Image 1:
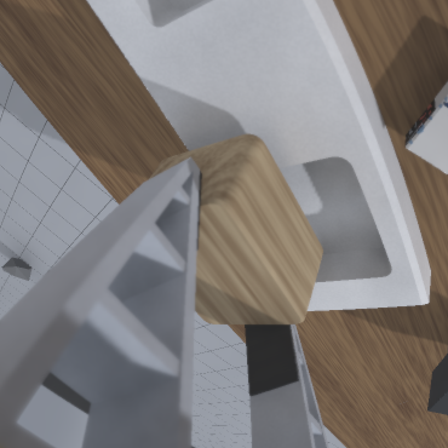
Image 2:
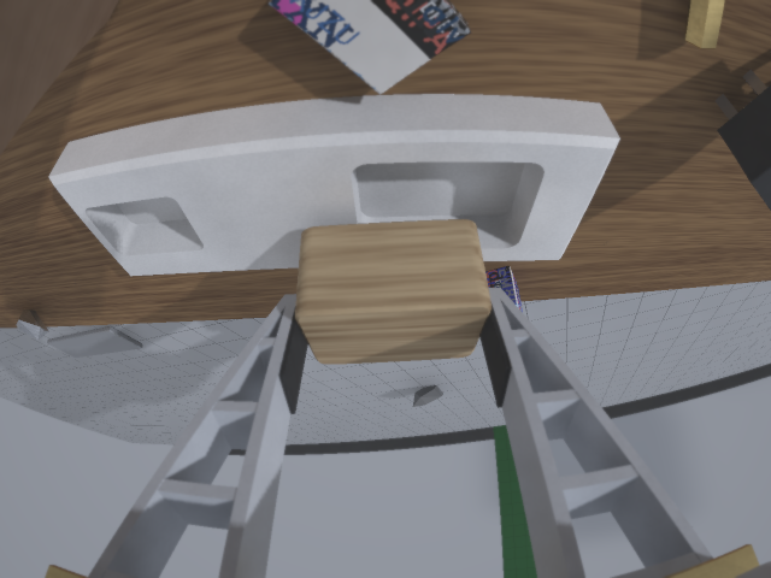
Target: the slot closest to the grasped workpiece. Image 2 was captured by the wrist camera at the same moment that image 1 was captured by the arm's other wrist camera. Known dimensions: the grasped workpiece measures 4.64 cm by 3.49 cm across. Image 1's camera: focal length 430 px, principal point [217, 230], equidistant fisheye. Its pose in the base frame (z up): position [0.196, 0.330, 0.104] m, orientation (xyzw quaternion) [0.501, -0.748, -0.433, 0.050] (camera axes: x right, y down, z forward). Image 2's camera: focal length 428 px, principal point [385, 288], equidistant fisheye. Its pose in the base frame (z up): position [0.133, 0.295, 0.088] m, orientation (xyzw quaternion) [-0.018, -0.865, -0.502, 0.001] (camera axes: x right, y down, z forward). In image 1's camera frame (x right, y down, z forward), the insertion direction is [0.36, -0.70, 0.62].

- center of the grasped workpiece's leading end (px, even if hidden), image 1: [244, 207]
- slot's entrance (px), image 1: [317, 229]
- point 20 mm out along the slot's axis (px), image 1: [301, 282]
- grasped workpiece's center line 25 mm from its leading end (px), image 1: [213, 274]
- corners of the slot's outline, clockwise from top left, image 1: [230, 179], [347, 153], [394, 276], [295, 283]
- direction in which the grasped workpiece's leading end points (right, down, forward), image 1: [0.35, -0.71, 0.61]
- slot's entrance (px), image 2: [445, 211]
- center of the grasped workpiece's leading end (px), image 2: [390, 257]
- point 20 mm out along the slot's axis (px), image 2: [454, 276]
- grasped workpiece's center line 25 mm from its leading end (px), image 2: [394, 337]
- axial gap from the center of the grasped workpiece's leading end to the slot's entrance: 3 mm
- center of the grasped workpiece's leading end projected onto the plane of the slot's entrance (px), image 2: [389, 249]
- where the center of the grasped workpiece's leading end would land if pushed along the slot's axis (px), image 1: [247, 200]

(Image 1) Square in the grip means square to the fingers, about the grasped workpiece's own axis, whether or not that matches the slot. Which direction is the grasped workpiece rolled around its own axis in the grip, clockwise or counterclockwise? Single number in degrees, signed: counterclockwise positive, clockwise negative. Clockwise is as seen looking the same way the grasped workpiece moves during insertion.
0

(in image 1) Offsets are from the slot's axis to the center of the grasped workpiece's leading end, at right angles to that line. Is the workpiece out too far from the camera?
No

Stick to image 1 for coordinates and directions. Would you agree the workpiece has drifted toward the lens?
Yes

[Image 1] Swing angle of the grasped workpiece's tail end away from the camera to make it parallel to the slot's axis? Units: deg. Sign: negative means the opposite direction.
-1
